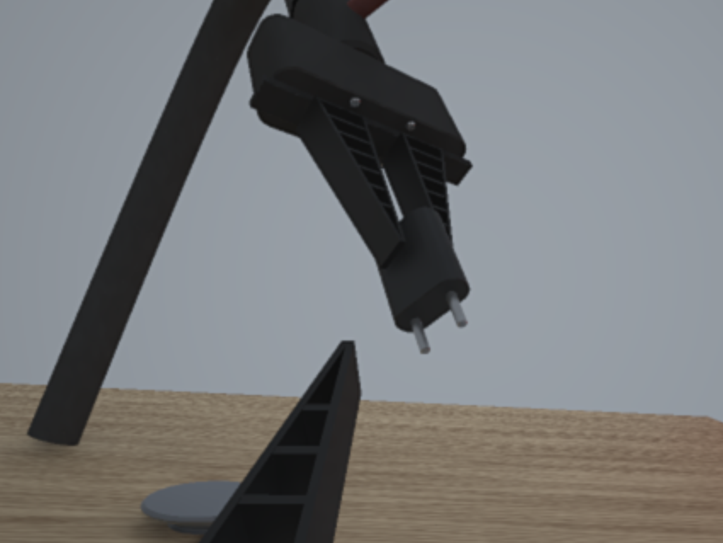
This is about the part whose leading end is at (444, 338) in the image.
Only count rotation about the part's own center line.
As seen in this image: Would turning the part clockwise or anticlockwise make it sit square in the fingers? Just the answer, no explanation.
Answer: Anticlockwise
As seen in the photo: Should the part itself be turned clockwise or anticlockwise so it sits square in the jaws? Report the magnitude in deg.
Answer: Anticlockwise, 17°
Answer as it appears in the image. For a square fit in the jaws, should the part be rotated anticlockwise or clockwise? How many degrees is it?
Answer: Anticlockwise, 17°
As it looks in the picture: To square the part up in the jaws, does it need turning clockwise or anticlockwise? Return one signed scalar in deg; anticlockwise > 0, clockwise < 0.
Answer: 17
